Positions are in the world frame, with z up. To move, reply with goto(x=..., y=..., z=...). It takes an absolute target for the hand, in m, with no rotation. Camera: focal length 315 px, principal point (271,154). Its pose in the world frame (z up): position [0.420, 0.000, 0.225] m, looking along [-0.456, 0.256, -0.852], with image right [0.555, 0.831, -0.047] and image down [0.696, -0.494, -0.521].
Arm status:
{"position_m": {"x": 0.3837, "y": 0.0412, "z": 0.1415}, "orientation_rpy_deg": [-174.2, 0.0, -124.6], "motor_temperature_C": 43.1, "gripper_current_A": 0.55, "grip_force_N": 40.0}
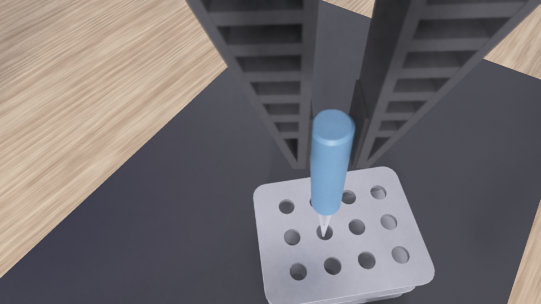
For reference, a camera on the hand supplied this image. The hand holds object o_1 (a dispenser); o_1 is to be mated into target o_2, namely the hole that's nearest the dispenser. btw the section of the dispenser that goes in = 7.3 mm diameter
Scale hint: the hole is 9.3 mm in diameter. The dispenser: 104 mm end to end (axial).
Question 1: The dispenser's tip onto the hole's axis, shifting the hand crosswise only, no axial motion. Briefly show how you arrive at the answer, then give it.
Now at {"x": 0.3837, "y": 0.0412, "z": 0.1415}
Move by {"x": -0.0011, "y": 0.0019, "z": 0.0000}
x: 0.3837 - 0.0011 = 0.3826
y: 0.0412 + 0.0019 = 0.0431
z: 0.1415 + 0.0000 = 0.1415
Final answer: goto(x=0.3826, y=0.0431, z=0.1415)
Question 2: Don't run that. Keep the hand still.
goto(x=0.3837, y=0.0412, z=0.1415)
